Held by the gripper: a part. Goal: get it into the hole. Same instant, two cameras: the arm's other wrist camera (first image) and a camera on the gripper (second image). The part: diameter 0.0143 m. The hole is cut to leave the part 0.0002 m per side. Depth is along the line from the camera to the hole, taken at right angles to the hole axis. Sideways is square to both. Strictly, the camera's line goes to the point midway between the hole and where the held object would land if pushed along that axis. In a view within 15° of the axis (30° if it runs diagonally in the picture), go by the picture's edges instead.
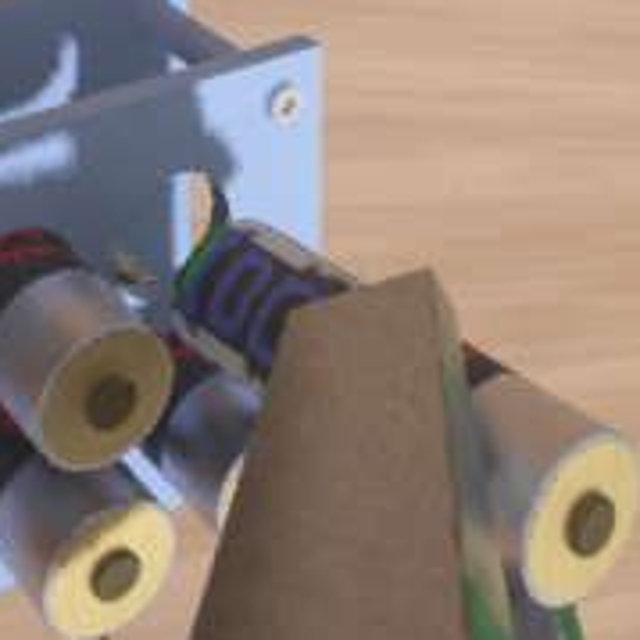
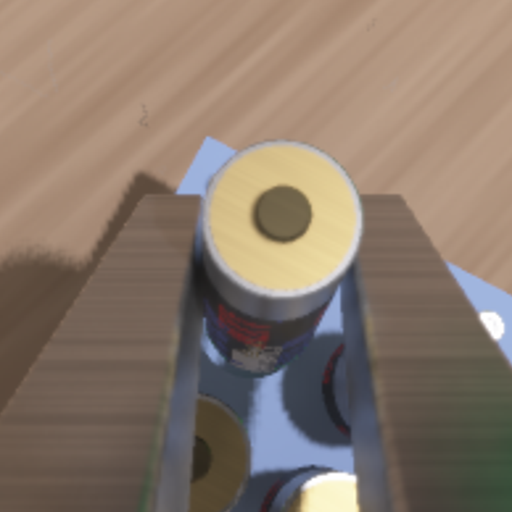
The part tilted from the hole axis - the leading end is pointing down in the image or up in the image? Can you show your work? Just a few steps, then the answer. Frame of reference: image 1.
Leading end at (228, 284)
50 mm back along its center line: (585, 521)
If it were straight, that would be at (564, 573)
The difference has a component of 53.4 px up in the image
At about 13.15 px/mm, that's 53.4 / 13.15 = 4.1 mm
Its back end leans asin(4.1 / 50) = 5° that way, so its leading end points down in the image
=> down
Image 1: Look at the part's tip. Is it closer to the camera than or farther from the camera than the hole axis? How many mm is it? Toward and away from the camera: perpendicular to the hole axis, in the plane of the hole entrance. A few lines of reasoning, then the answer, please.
Leading end at (228, 284), hole at (172, 236)
Gap along the axis ≈ 11.0 mm
Pushed straight in, it lands at (174, 237)
Its miss has a component of 1.4 px farther from the camera
Scale that way ≈ 6.82 px/mm
Offset = 1.4 / 6.82 = 0.2 mm
=> farther, 0.2 mm
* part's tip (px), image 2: (260, 313)
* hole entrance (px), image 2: (252, 321)
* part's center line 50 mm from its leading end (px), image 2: (282, 215)
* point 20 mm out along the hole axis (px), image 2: (265, 306)
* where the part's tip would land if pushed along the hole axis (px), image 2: (253, 320)
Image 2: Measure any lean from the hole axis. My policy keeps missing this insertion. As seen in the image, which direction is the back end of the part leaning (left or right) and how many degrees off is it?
Left, 3 degrees
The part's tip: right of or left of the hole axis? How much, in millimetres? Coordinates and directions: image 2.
right, 0.2 mm
